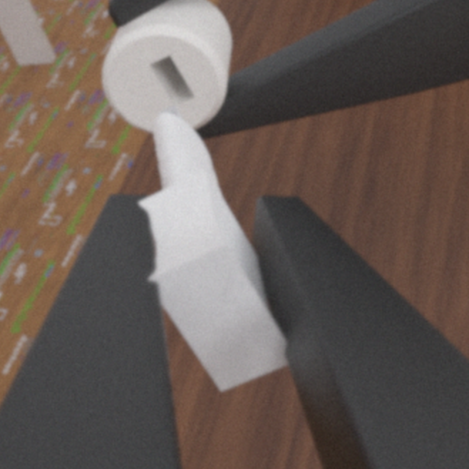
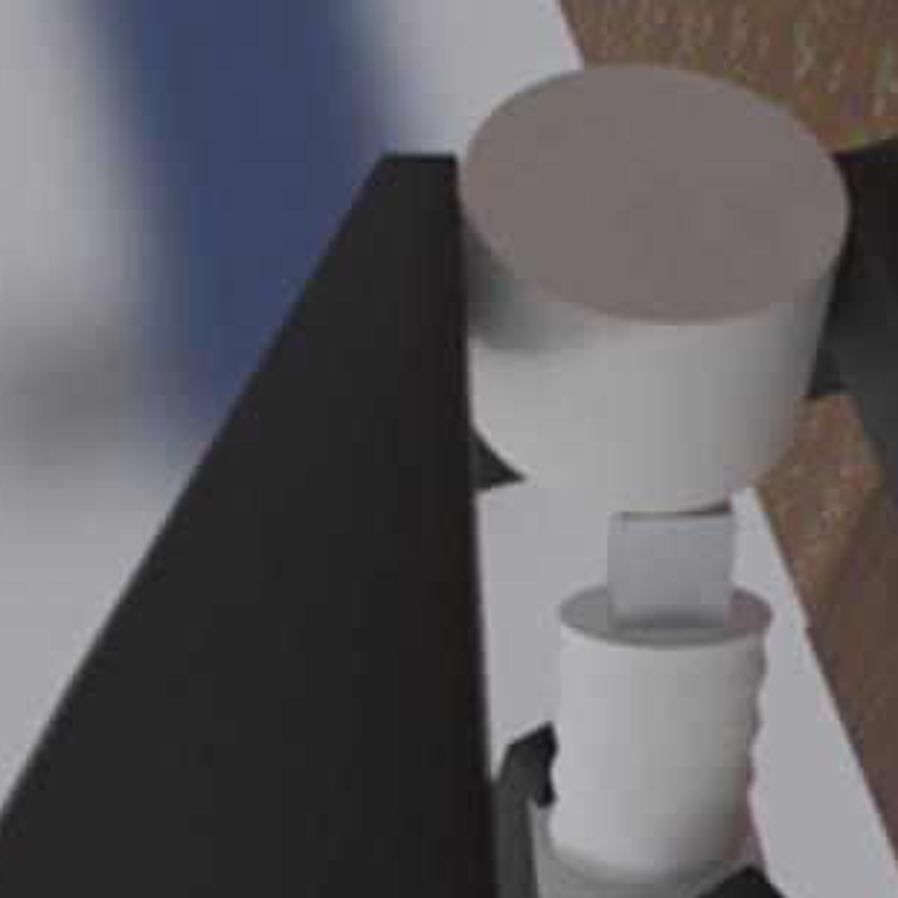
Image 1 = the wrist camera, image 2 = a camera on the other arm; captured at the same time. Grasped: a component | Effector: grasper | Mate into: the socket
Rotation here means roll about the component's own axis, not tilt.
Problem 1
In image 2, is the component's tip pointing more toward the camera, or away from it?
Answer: toward
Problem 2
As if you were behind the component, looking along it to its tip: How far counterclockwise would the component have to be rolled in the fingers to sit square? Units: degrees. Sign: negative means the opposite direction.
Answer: -31
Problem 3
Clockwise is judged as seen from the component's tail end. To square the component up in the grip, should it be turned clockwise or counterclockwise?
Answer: clockwise
